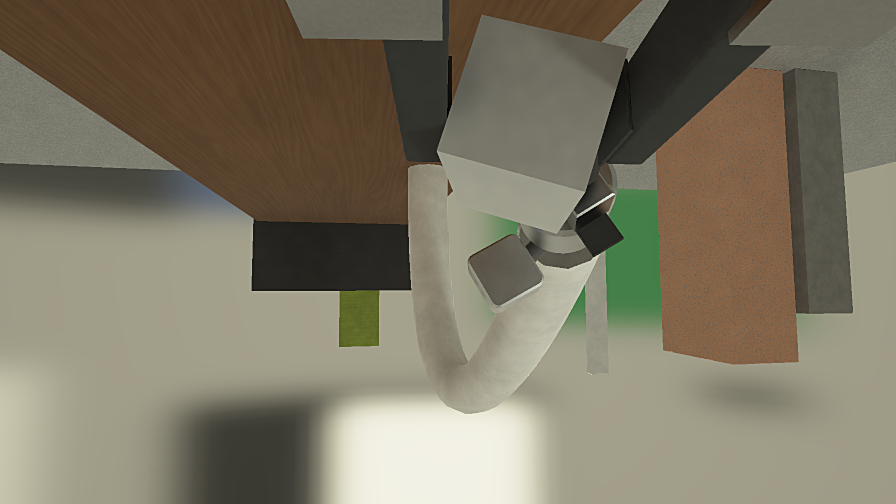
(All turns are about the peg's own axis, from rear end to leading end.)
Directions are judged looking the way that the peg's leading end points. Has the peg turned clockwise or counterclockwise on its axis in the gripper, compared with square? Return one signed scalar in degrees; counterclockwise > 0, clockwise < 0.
-17.5

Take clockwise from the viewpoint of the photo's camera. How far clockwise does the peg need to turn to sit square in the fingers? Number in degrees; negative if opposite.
-17.5

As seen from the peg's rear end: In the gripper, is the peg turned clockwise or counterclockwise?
clockwise
